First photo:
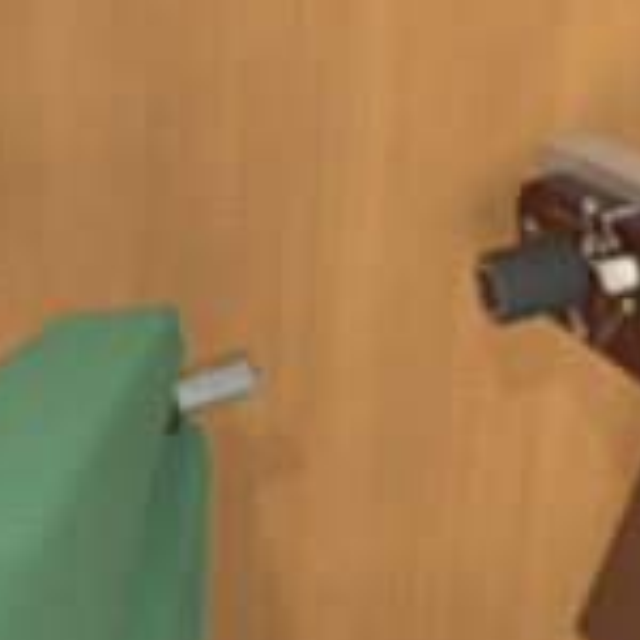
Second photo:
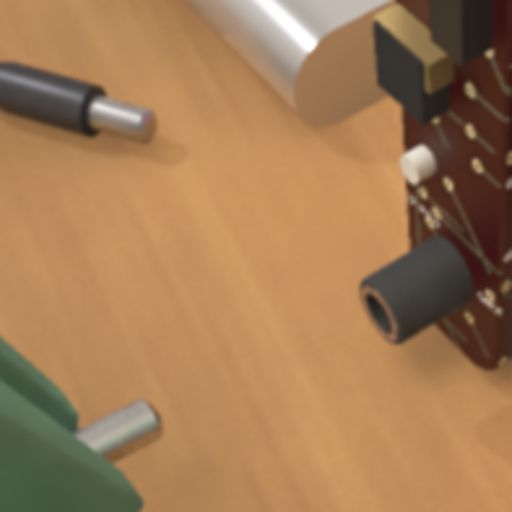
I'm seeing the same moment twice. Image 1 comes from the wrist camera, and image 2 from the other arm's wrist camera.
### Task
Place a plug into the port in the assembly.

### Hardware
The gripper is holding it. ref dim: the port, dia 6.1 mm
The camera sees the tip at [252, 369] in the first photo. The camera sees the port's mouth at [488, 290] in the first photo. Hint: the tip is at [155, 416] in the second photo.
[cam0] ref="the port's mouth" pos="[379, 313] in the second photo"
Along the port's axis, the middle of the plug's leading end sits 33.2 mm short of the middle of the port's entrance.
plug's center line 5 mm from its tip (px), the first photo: [213, 382]
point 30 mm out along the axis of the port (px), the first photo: [266, 348]
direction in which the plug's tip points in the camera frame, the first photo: [0.89, -0.27, 0.37]
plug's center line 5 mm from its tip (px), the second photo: [119, 434]
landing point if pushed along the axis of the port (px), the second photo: [375, 284]
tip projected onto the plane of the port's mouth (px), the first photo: [506, 302]

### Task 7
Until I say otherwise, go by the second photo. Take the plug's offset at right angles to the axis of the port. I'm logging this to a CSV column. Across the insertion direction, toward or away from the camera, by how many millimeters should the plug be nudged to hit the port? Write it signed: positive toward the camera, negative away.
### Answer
-4.3

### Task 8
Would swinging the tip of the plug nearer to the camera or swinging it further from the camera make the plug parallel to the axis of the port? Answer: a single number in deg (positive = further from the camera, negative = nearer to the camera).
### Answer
-5

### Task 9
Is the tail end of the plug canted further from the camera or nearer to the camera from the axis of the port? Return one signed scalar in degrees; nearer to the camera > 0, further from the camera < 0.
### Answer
5

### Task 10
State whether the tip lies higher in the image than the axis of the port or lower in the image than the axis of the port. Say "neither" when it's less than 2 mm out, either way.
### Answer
higher

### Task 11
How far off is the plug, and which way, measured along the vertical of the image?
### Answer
3.4 mm toward the top
